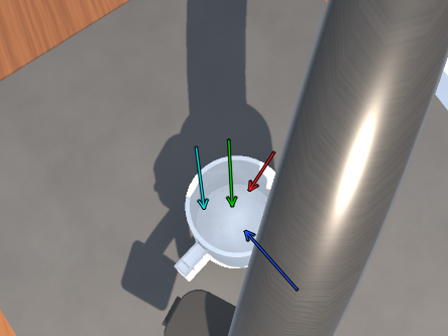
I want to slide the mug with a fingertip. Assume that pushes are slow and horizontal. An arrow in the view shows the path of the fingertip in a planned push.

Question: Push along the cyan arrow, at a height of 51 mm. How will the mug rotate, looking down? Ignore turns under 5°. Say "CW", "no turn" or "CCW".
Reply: CCW
